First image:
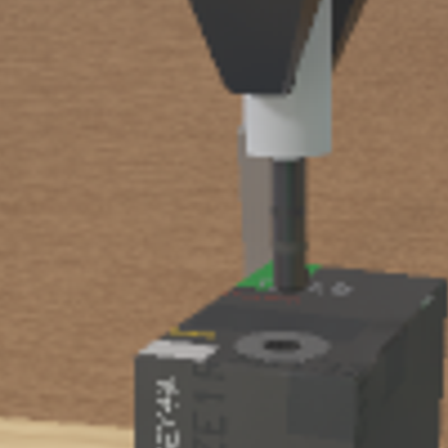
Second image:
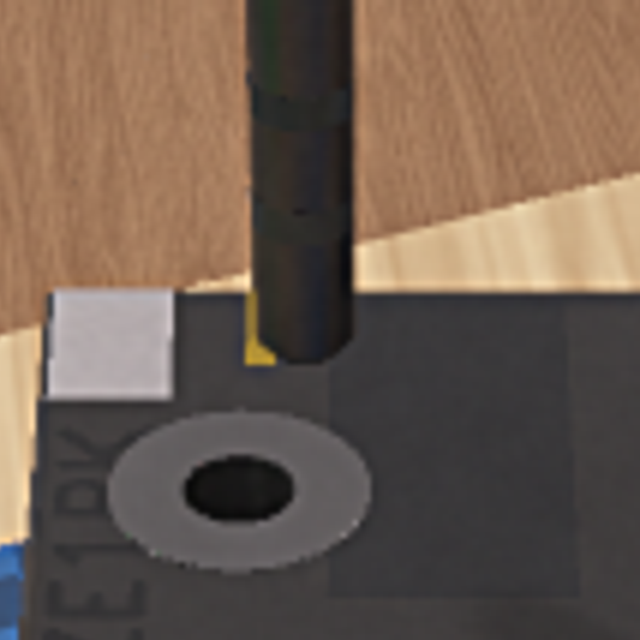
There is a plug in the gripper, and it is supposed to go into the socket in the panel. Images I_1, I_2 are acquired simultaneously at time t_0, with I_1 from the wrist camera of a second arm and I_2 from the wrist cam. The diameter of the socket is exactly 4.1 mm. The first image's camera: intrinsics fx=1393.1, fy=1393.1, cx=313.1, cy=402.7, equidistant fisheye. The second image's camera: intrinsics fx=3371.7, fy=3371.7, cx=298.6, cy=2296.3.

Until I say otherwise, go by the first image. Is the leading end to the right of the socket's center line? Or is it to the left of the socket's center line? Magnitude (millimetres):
right, 0.7 mm
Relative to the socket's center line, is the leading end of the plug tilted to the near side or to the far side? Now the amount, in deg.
0 deg
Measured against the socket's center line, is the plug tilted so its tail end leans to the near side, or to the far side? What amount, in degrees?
0 deg
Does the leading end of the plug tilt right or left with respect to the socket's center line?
right
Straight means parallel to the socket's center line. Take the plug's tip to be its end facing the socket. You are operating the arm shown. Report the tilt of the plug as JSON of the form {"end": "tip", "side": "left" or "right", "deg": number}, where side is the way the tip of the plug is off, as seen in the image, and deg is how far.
{"end": "tip", "side": "right", "deg": 2}
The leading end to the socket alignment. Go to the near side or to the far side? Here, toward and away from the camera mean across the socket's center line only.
near side
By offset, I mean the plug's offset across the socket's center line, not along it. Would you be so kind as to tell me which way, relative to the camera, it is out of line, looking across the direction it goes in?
Away from the camera
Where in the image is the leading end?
(290, 289)
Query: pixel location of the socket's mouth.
(282, 345)
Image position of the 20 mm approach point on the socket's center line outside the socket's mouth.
(285, 145)
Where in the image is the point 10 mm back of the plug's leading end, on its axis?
(289, 191)
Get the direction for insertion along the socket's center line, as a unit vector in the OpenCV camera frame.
[-0.02, 0.94, 0.34]
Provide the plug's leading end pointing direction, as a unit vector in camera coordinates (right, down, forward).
[0.01, 0.94, 0.34]
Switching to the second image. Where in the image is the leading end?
(305, 345)
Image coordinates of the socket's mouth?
(239, 490)
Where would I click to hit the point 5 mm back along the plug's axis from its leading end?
(303, 191)
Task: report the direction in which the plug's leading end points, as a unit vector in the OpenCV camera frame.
[0.02, 0.52, 0.85]
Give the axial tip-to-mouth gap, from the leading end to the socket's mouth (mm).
5.1 mm
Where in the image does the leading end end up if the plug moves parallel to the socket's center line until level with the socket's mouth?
(306, 490)
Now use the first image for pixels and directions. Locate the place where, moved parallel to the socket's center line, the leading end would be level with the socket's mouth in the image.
(289, 339)
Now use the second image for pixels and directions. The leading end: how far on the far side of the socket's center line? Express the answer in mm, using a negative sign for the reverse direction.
-0.1
